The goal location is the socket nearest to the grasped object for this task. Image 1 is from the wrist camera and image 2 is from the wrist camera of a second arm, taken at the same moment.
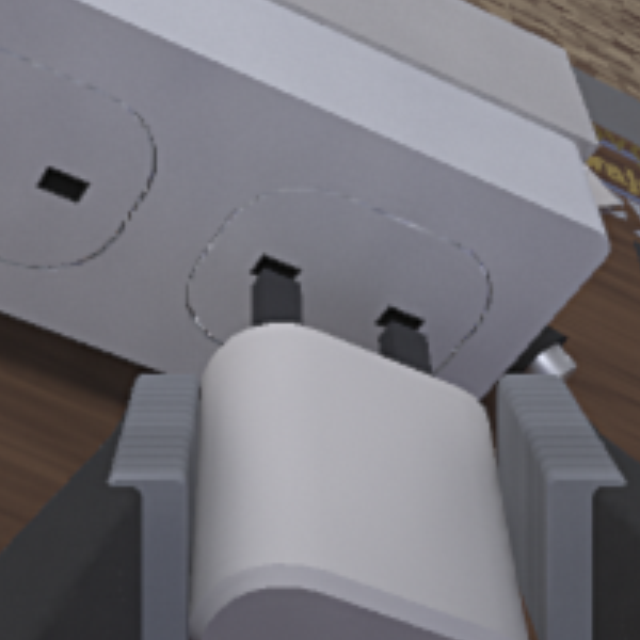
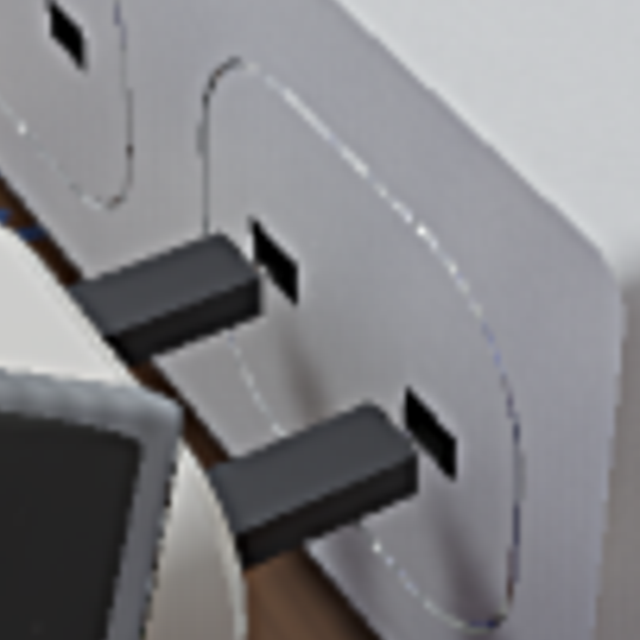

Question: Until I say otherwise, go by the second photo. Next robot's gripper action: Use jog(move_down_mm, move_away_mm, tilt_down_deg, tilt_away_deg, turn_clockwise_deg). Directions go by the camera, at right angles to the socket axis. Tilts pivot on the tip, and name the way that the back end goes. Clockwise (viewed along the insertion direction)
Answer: jog(0.1, 0.1, 0, 0, 0)
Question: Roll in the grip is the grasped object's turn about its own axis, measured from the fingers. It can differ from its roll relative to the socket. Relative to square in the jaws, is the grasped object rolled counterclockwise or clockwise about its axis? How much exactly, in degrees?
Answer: 28.7 degrees clockwise
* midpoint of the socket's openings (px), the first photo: (338, 297)
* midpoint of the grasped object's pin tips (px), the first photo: (339, 308)
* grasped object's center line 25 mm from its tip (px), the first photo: (349, 447)
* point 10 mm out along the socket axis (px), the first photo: (342, 347)
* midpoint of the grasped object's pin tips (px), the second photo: (320, 354)
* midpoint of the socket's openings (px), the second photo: (348, 344)
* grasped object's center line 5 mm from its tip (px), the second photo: (260, 379)
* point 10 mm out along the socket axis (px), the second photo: (229, 393)
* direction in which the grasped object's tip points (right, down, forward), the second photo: [0.81, -0.31, 0.49]
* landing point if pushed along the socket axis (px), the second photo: (348, 343)
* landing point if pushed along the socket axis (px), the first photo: (339, 296)
